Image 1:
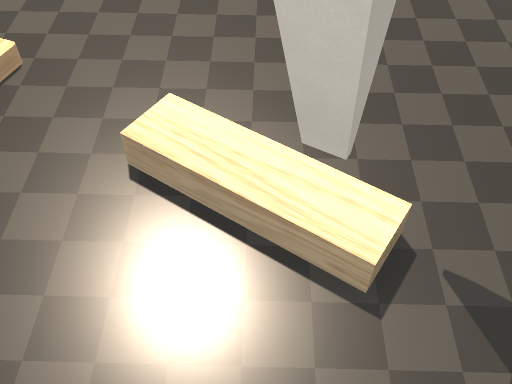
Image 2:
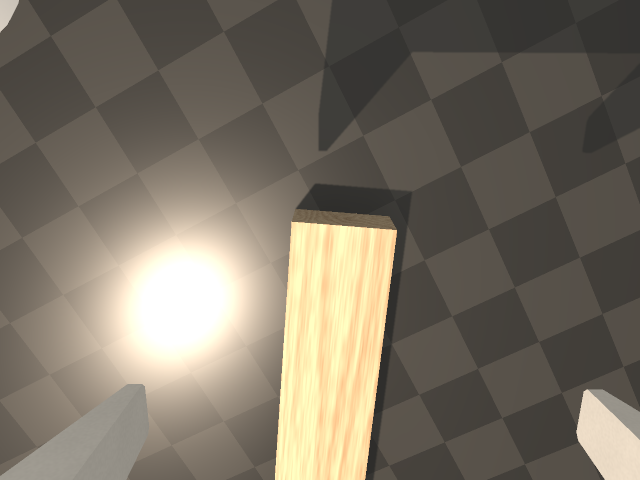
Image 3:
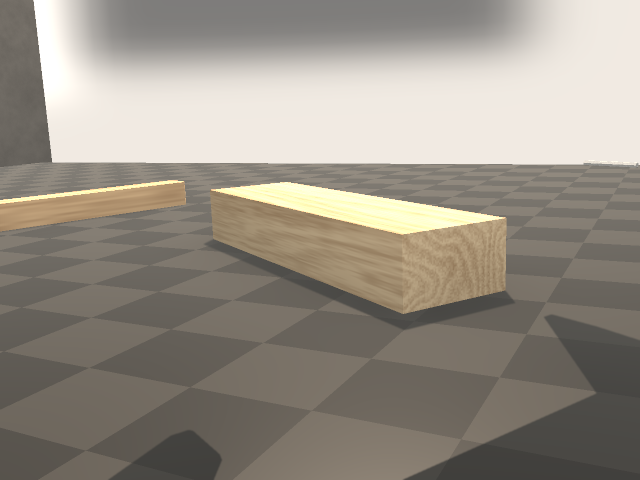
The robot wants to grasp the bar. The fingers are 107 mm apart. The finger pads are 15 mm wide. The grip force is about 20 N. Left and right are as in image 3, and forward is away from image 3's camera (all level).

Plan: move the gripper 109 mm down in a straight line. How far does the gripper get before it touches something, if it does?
All the way
